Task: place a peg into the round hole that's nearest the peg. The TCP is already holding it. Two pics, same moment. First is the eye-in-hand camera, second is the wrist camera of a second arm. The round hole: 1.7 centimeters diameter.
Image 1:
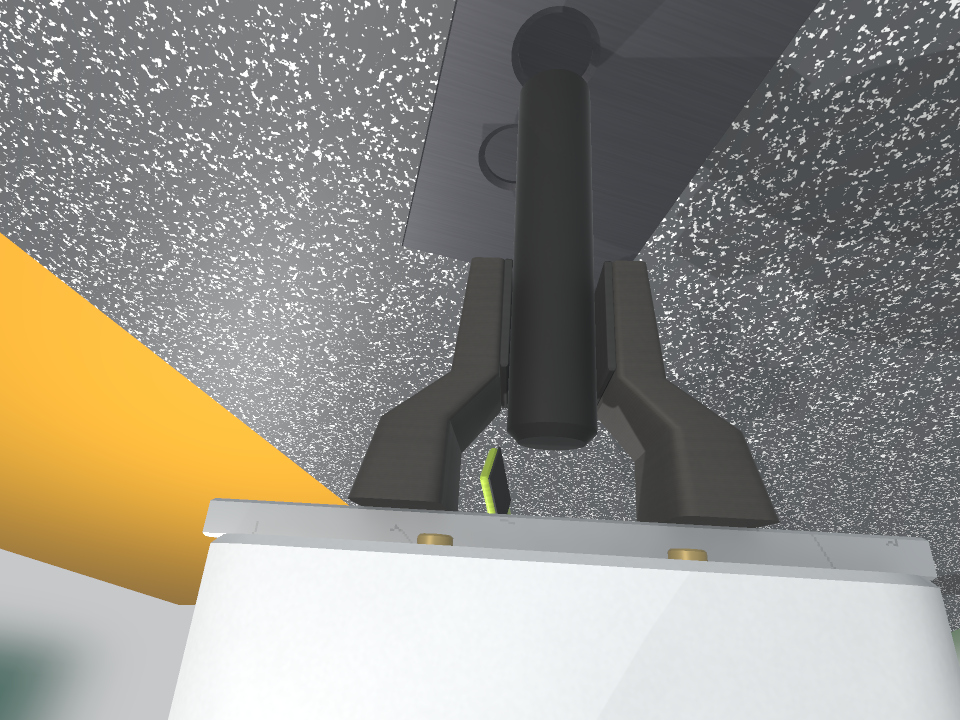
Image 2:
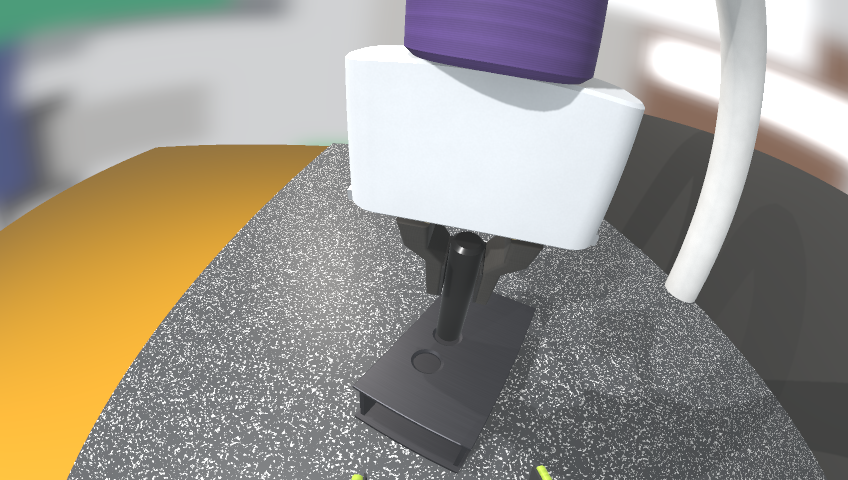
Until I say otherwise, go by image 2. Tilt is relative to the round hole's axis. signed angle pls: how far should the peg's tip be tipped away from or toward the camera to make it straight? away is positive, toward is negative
-16°
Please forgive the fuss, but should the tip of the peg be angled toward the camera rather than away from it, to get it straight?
Yes
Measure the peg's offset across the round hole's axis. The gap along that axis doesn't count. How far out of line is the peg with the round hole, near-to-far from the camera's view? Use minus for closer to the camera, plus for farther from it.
-4.7 mm
